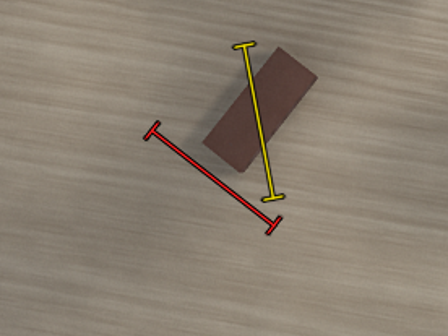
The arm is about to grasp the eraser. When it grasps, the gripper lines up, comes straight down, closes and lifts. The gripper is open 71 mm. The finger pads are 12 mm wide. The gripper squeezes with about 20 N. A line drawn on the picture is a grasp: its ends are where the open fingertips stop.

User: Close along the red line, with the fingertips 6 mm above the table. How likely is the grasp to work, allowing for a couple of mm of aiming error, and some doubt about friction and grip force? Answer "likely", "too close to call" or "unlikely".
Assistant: unlikely
